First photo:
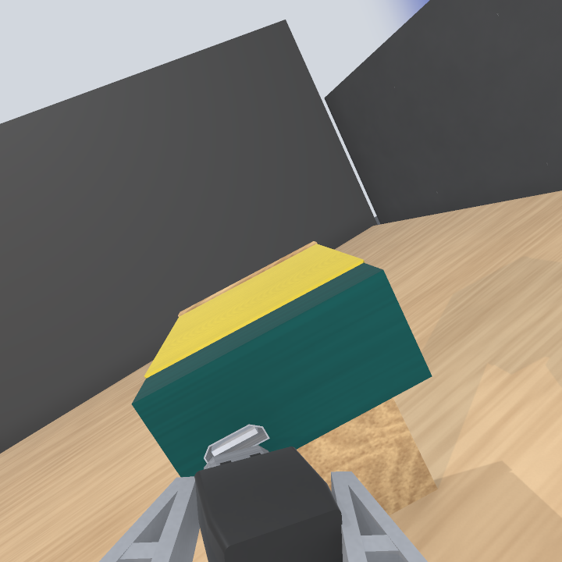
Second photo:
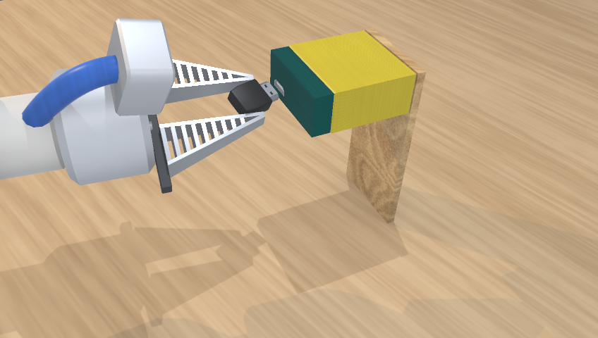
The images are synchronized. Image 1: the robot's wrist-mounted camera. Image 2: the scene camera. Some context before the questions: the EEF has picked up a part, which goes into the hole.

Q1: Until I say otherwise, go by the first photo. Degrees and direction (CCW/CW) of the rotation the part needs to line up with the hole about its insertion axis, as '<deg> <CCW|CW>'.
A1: 24.6 CCW

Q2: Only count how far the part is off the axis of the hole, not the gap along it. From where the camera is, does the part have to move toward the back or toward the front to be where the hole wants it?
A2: front

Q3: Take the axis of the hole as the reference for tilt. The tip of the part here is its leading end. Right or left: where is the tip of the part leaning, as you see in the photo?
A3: left

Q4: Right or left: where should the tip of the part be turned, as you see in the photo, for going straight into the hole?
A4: right

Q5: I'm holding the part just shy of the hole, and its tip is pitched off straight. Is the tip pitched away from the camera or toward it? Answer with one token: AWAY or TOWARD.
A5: AWAY
